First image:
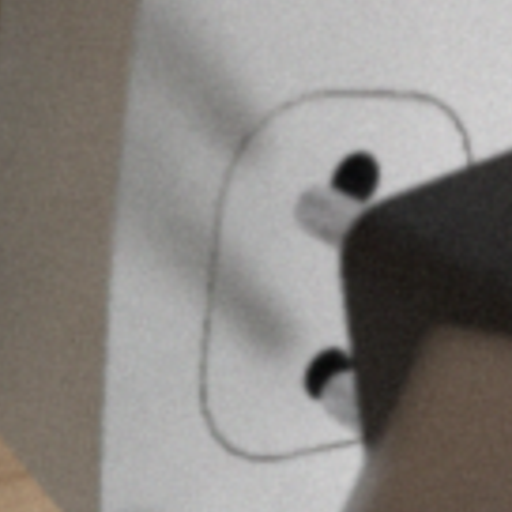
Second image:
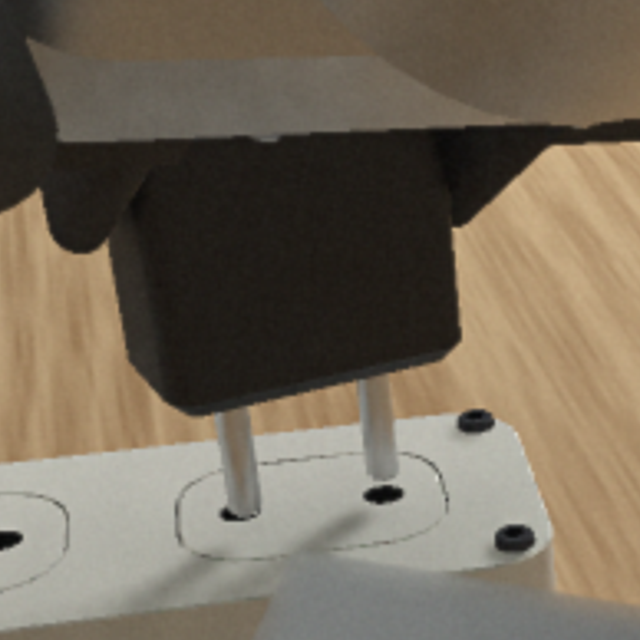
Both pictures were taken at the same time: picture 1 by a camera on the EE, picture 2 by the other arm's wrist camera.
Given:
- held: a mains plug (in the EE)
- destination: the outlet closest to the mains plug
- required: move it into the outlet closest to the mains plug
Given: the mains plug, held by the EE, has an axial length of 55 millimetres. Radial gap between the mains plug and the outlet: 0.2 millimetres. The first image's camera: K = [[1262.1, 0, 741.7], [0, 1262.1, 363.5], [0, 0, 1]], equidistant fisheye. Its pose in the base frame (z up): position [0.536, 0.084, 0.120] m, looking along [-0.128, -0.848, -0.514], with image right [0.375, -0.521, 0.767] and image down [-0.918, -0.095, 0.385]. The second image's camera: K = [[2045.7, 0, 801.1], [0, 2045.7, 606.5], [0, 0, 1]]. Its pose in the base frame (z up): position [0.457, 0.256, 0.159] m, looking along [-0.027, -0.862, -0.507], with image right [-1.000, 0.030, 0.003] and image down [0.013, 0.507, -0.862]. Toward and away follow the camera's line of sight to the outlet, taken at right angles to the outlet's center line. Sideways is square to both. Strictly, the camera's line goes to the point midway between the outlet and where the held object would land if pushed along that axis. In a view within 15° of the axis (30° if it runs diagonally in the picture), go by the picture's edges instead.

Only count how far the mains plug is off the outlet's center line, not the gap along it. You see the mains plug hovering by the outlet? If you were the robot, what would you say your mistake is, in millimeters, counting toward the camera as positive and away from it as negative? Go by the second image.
+4.1 mm

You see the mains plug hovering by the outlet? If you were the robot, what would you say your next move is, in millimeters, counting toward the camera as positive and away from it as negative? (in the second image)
-4.1 mm

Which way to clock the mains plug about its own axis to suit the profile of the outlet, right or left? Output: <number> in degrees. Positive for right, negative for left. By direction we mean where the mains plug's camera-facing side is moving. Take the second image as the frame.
-16.9

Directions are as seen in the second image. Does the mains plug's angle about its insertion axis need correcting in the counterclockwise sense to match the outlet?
No.

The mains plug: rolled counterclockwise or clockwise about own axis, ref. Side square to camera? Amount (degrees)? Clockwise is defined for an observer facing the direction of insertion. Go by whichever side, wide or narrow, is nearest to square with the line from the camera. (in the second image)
Counterclockwise, 17.8 deg
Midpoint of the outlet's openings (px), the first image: (340, 279)
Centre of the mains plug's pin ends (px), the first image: (324, 303)
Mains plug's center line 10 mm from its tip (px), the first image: (390, 346)
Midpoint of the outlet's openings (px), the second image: (312, 503)
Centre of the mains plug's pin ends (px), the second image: (315, 492)
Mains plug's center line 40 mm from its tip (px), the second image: (277, 201)
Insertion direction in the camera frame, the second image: [0.00, 0.86, 0.51]
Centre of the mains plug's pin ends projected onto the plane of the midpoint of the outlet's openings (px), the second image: (319, 516)
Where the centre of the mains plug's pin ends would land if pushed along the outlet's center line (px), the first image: (303, 289)

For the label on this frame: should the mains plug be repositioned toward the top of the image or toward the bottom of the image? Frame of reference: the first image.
Top

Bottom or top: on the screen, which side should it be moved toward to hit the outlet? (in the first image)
top

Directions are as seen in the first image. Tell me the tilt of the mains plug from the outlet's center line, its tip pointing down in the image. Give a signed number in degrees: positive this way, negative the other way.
0.0
